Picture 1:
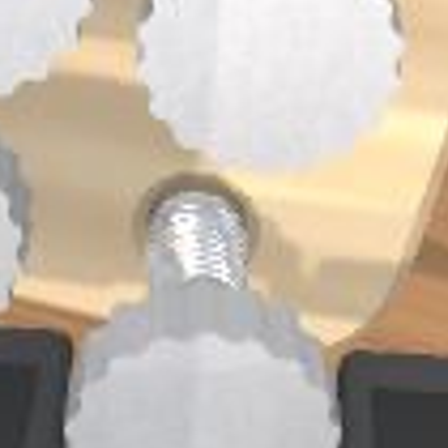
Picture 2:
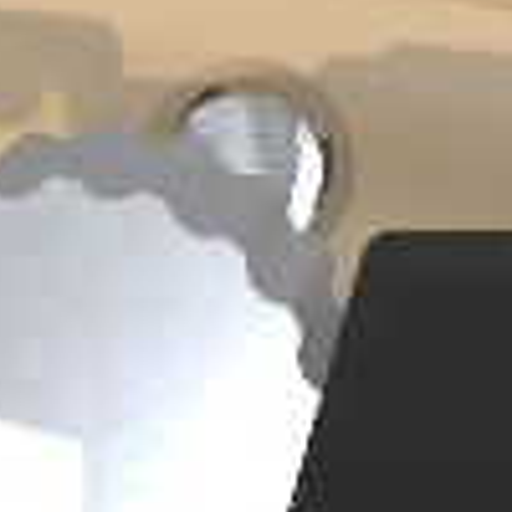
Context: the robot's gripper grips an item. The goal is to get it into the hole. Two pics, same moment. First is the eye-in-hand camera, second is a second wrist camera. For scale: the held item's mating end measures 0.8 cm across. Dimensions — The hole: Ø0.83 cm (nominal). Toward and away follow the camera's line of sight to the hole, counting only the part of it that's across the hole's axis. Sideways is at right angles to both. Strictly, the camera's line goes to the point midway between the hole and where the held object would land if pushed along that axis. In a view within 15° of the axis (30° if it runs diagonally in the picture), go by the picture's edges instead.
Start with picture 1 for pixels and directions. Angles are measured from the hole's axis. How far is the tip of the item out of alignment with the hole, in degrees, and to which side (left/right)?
3 degrees, left
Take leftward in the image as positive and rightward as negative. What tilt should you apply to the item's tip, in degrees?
-3°
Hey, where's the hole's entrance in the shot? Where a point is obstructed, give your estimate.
(196, 229)
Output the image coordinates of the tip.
(196, 231)
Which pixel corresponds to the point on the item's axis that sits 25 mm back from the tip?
(201, 412)
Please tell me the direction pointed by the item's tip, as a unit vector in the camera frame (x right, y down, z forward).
[0.01, -0.39, 0.92]
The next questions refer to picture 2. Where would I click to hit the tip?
(245, 170)
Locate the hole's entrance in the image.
(246, 167)
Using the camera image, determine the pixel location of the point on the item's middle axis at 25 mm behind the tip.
(96, 396)
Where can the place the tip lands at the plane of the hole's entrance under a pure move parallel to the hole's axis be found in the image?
(246, 167)
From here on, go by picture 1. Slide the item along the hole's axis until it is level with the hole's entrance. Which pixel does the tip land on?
(196, 229)
